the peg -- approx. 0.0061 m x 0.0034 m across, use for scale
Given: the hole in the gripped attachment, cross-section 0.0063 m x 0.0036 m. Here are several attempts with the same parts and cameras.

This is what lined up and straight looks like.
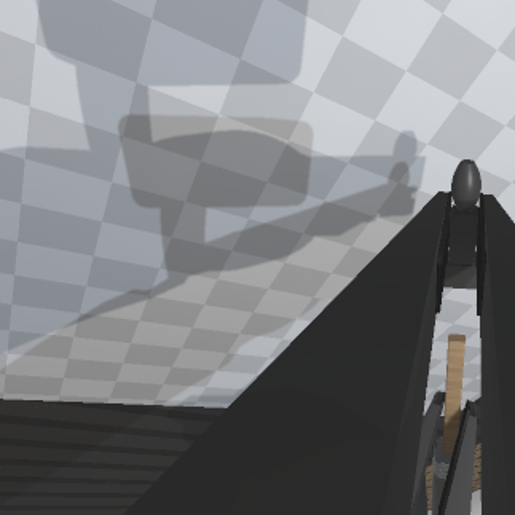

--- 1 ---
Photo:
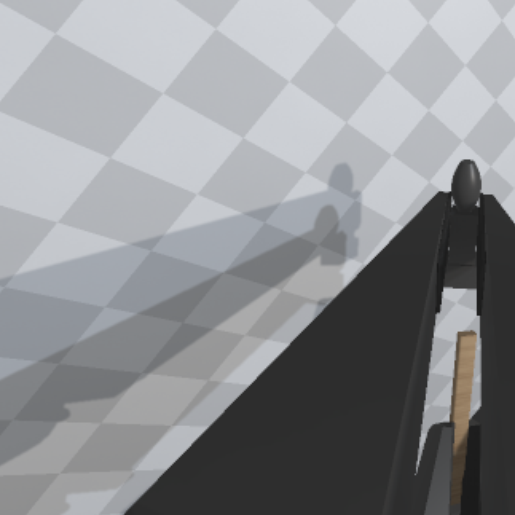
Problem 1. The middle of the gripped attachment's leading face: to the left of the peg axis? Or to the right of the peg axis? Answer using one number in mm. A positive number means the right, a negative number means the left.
-3.7
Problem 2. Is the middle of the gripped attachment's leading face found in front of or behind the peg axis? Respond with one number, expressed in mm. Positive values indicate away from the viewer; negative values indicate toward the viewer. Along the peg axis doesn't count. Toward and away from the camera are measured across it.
3.6
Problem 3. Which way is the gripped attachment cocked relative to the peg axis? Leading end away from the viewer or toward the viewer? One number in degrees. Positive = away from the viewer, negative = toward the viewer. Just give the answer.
18
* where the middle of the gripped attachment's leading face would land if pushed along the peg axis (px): [456, 327]
